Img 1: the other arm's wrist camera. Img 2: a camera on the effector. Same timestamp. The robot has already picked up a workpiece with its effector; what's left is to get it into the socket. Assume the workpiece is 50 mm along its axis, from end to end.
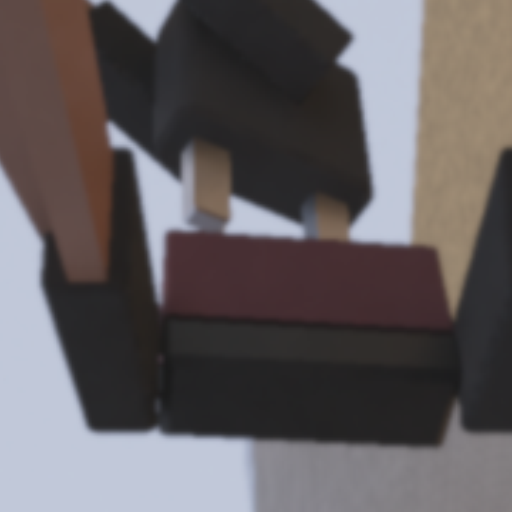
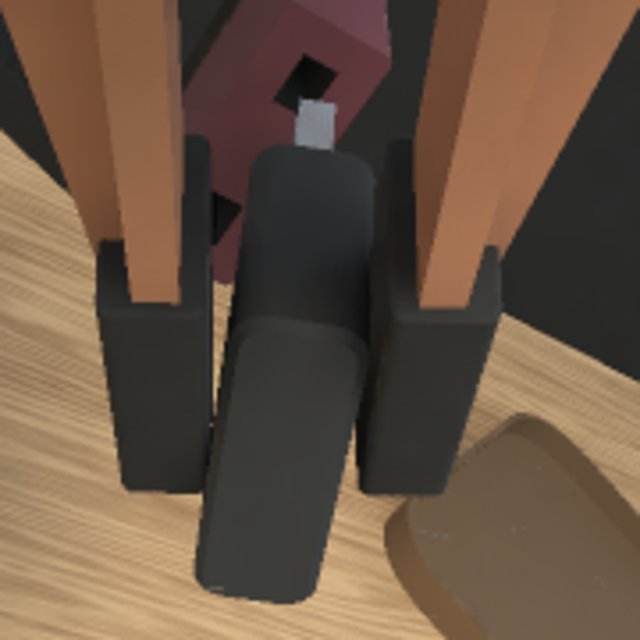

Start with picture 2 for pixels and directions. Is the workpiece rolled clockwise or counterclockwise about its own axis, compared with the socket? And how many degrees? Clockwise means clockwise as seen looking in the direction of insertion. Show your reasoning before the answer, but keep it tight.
Across its tip, its midline runs from (282, 204) to (315, 209)
Matched to the socket, that would run from (285, 198) to (313, 214)
So it's rolled about 24° counterclockwise
Answer: counterclockwise, 24 deg
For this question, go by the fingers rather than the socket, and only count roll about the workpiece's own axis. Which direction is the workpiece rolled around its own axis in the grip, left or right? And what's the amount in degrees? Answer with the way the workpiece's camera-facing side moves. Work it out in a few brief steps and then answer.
Across its tip, its midline runs from (282, 204) to (315, 209)
Square in the fingers, that would run from (282, 205) to (315, 207)
So it's rolled about 7° right
Answer: right, 7 deg
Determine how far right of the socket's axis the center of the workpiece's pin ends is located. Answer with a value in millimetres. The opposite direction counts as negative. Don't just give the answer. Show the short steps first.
Tip at (299, 206), socket at (257, 154)
Gap along the axis ≈ 11.8 mm
Pushed straight in, it lands at (297, 151)
Its miss has a component of 39.7 px right
Scale that way ≈ 8.01 px/mm
Offset = 39.7 / 8.01 = 5.0 mm
Answer: 5.0
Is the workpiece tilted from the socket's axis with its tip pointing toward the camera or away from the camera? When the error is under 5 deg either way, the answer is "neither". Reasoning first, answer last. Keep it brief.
If it were straight, the workpiece would be seen about 34° from end-on
It's seen about 32° from end-on
Its back end leans 34 - 32 = 2° toward the camera, so its tip points away from the camera
Answer: neither
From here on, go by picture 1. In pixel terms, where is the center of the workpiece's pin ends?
(270, 250)
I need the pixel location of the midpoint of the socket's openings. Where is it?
(297, 279)
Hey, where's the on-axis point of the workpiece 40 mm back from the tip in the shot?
(261, 91)
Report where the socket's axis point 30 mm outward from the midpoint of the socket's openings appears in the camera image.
(286, 161)
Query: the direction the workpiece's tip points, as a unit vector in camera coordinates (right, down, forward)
[0.04, 0.80, -0.60]
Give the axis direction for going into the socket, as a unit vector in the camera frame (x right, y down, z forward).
[0.04, 0.74, -0.67]
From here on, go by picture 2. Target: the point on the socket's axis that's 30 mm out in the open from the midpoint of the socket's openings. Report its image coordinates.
(258, 303)
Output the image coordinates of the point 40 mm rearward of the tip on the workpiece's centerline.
(280, 417)
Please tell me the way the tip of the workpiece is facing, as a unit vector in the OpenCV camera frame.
[0.06, -0.71, 0.70]
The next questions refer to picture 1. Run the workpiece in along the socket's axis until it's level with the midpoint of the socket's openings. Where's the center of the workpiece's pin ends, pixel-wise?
(273, 299)
